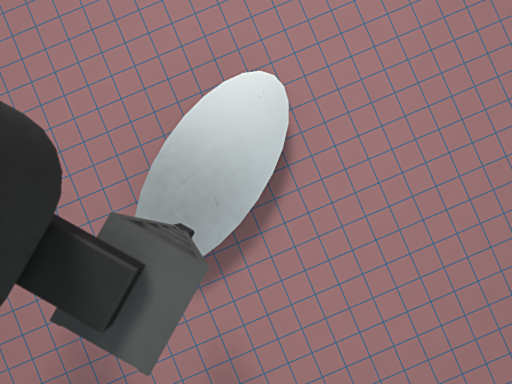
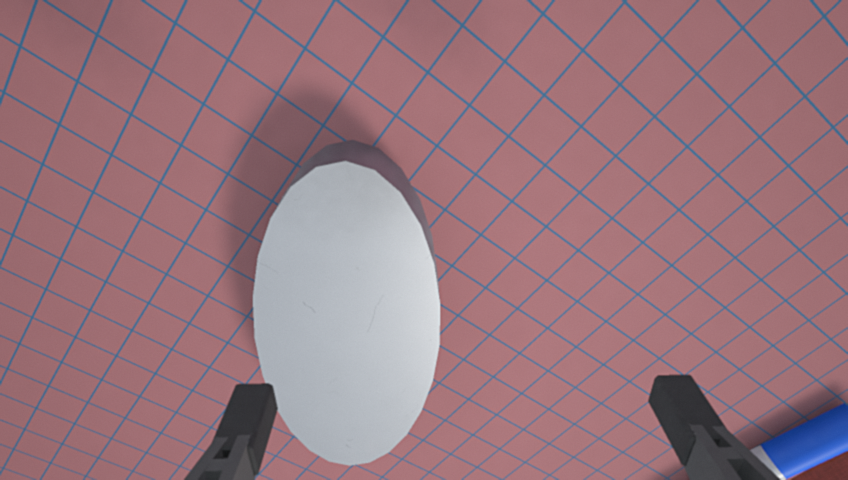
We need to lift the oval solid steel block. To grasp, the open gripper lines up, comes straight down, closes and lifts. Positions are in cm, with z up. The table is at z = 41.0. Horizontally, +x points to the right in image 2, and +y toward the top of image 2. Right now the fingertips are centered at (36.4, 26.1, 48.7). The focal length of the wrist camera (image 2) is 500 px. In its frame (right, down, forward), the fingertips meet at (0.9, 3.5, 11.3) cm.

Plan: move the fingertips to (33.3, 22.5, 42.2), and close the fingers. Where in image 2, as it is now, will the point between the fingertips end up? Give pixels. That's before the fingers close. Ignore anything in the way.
(361, 333)

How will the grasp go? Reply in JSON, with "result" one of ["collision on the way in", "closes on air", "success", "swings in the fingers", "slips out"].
{"result": "success"}
